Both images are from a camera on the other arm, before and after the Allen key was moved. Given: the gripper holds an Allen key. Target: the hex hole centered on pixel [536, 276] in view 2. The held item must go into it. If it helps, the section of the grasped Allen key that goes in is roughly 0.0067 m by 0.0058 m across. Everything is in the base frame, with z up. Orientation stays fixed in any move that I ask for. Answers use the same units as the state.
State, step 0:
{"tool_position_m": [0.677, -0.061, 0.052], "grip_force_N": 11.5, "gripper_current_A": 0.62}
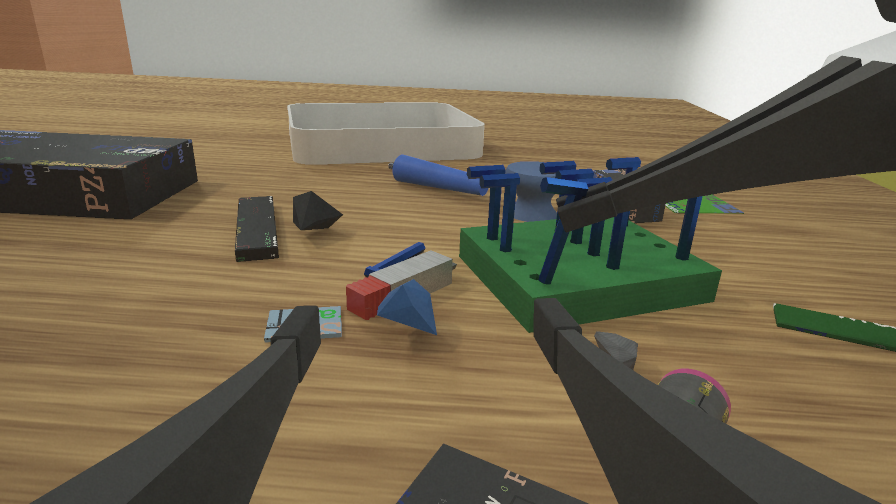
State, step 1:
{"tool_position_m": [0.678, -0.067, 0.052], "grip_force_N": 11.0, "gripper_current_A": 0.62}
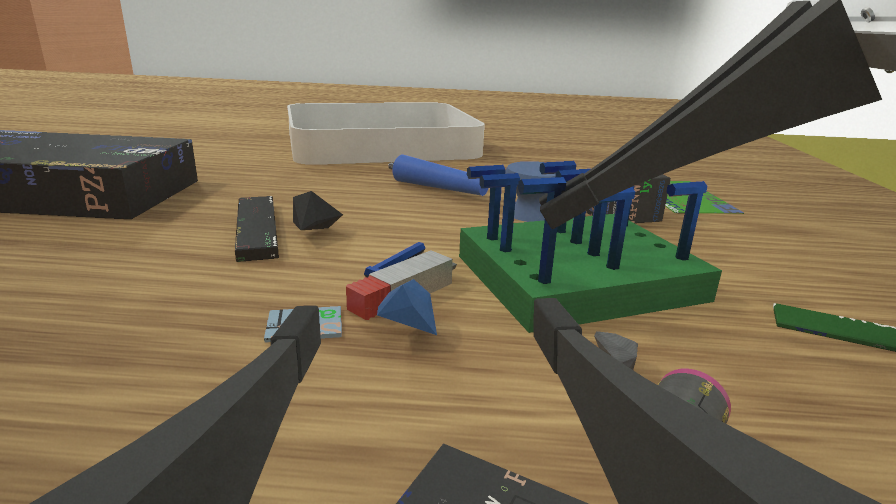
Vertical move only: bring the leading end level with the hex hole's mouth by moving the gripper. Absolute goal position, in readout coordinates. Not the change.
[0.678, -0.067, 0.051]
